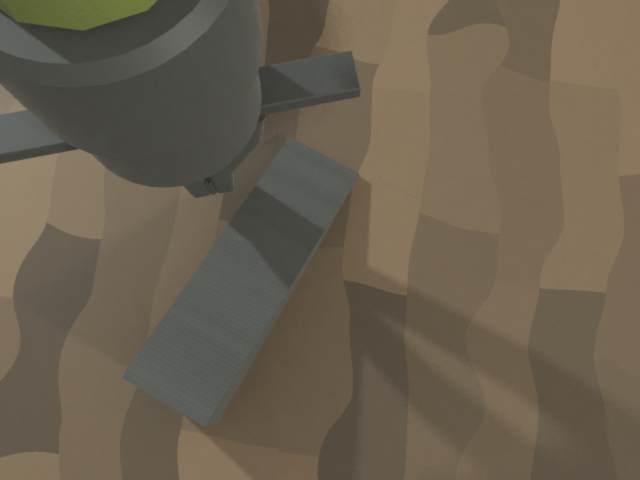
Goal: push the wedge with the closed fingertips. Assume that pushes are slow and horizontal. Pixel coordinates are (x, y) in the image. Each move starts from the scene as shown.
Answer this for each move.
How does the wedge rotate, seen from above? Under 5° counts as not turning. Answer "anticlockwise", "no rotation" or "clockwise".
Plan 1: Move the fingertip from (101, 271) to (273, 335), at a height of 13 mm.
anticlockwise
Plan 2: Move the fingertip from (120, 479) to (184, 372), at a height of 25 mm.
no rotation
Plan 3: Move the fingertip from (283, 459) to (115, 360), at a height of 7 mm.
clockwise
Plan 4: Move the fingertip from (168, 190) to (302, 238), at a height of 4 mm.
clockwise
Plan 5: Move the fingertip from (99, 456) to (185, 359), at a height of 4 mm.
no rotation
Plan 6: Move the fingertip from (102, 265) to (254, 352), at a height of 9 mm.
anticlockwise
